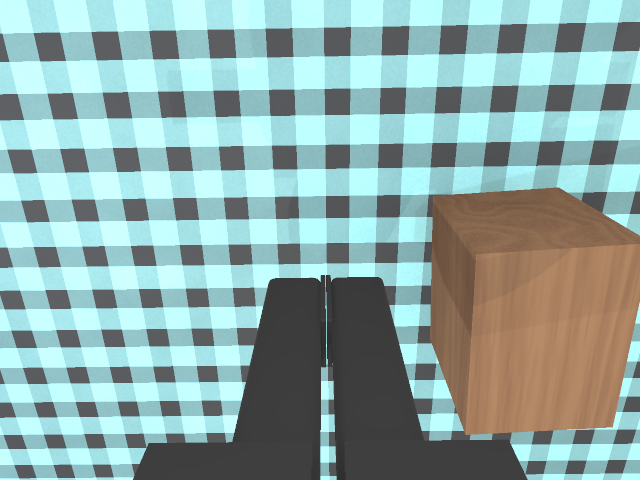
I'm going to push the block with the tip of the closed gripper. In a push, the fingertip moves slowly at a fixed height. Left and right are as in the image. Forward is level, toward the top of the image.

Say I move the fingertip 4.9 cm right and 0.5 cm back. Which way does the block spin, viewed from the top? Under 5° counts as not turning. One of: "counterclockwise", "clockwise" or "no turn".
no turn
